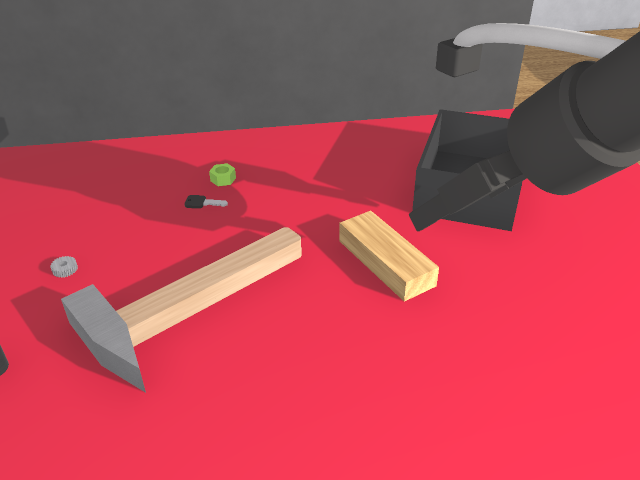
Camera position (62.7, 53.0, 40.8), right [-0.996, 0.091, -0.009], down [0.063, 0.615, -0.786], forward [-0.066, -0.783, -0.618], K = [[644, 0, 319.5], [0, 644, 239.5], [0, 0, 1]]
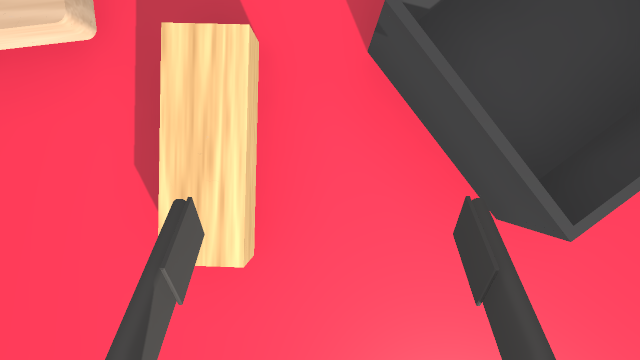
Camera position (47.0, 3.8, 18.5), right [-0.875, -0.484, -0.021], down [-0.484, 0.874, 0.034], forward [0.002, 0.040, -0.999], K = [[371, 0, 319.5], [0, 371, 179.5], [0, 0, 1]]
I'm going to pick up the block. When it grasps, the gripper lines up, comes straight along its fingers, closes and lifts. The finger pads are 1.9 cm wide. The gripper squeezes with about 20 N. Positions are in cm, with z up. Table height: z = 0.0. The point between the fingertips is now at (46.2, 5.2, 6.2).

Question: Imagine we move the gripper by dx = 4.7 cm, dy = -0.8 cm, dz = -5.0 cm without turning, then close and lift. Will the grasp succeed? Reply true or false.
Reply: true

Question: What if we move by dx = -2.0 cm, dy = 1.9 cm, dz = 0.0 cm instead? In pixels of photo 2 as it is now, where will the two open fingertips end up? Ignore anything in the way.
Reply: (223, 293) and (482, 293)

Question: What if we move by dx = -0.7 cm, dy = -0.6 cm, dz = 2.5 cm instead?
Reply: (198, 221) and (524, 220)

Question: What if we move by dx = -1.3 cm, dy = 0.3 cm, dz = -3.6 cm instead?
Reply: (251, 226) and (452, 226)
